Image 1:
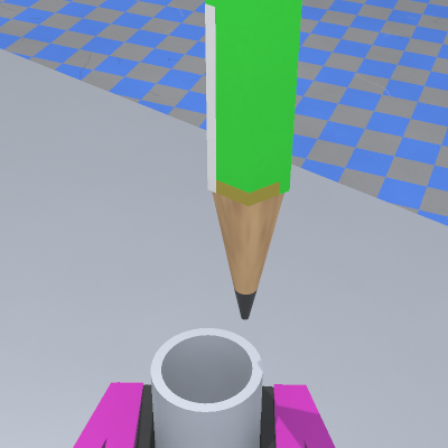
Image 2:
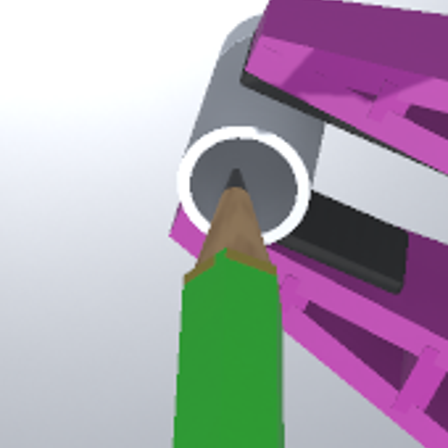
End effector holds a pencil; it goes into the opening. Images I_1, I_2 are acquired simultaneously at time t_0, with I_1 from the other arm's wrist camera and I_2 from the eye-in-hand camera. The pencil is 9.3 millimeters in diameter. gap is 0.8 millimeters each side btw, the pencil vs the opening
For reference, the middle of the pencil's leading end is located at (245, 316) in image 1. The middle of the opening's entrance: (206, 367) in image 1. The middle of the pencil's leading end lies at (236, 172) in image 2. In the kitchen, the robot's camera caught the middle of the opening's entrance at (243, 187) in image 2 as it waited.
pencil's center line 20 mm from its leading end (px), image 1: (248, 190)
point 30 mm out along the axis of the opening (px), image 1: (204, 157)
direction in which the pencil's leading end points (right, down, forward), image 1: [-0.01, 0.77, 0.64]
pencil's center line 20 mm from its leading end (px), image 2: (233, 280)
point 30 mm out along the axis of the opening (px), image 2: (201, 336)
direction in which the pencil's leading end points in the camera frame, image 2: [0.01, -0.56, 0.83]
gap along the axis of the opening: 6.6 mm
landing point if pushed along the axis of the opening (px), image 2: (244, 143)
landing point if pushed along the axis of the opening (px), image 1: (244, 357)
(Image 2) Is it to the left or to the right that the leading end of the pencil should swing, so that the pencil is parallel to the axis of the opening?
right
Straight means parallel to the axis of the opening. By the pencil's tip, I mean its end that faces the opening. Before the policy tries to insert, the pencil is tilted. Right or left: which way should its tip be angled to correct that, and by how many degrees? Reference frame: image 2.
Right, 7 degrees
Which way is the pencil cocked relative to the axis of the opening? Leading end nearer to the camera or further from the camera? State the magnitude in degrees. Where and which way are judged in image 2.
1° nearer
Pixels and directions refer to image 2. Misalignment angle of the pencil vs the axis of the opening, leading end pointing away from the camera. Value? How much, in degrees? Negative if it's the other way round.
-1
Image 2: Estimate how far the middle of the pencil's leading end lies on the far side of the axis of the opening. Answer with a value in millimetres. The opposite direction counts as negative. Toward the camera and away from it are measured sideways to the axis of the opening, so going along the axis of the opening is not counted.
-4.6
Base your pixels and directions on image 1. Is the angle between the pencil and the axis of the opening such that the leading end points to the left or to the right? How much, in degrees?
0°
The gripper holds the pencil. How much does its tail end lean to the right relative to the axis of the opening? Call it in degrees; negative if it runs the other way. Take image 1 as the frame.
0
